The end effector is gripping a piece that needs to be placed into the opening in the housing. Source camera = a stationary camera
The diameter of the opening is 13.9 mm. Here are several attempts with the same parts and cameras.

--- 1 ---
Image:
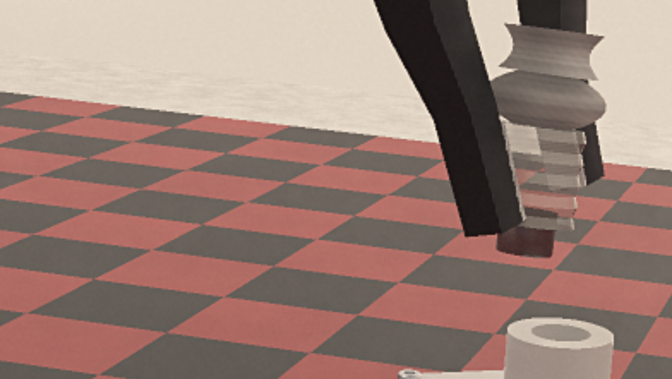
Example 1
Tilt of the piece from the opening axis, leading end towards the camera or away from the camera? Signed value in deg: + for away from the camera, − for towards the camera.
-7.1

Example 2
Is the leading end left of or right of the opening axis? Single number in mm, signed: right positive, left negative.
-10
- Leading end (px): (523, 253)
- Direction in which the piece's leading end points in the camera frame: [-0.14, 0.99, 0.09]

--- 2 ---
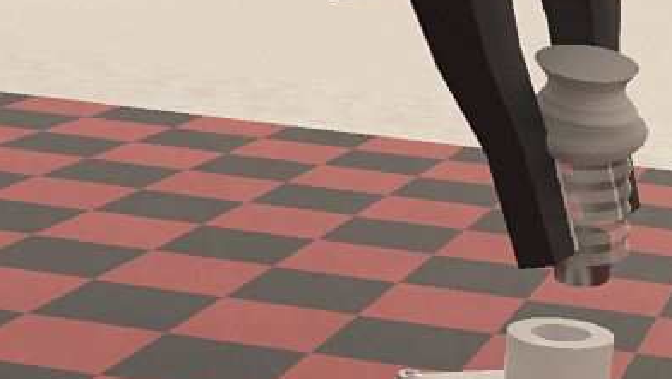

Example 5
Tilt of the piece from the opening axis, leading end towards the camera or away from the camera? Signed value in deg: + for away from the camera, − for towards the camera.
8.1

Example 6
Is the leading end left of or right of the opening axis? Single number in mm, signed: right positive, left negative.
4
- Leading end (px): (582, 277)
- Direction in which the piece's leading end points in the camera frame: [-0.02, 0.94, 0.35]

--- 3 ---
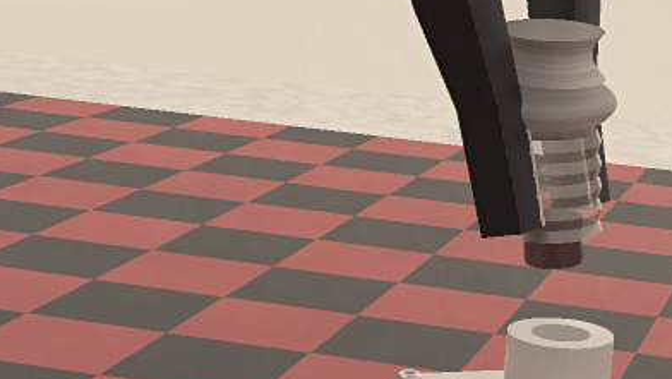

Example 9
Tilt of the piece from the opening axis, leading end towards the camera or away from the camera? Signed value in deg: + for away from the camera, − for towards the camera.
2.9

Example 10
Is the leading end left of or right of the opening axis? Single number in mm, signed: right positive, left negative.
-3
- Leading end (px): (553, 261)
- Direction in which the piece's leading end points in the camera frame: [0.01, 0.96, 0.26]

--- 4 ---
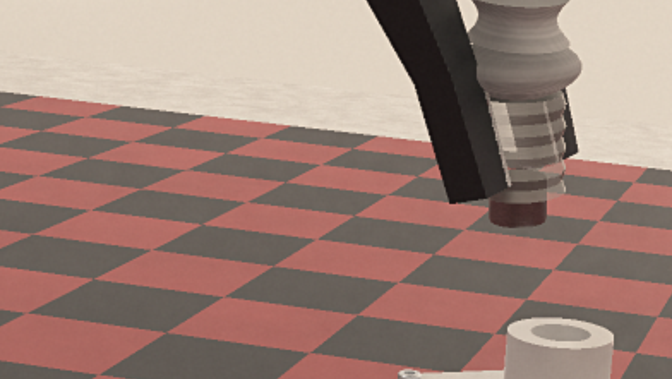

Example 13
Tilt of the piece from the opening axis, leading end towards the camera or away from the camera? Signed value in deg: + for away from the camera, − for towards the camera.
4.7

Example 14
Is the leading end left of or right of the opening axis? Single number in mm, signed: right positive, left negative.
-12
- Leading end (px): (517, 219)
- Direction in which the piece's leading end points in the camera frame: [-0.01, 0.96, 0.30]

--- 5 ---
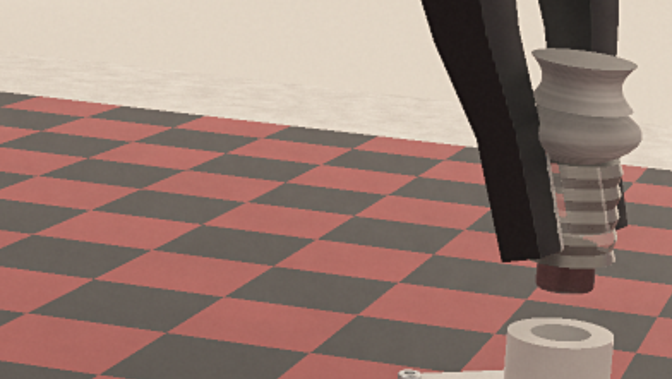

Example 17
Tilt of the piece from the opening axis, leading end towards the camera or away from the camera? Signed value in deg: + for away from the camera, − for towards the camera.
0.0

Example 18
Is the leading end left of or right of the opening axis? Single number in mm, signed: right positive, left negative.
0
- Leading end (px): (564, 286)
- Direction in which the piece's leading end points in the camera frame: [-0.08, 0.97, 0.22]
